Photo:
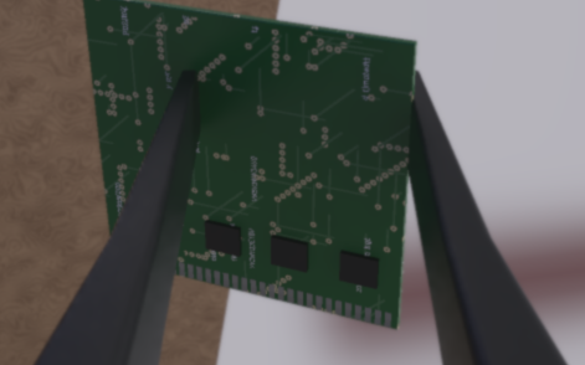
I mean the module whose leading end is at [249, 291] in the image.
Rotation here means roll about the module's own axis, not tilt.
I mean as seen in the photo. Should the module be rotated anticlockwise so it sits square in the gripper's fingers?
Yes

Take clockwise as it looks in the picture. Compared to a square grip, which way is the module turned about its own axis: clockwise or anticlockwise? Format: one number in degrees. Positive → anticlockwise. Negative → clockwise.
-19

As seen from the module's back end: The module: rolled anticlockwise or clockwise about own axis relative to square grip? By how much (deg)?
Clockwise, 19 degrees

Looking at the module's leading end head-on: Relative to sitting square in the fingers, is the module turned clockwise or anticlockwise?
Anticlockwise
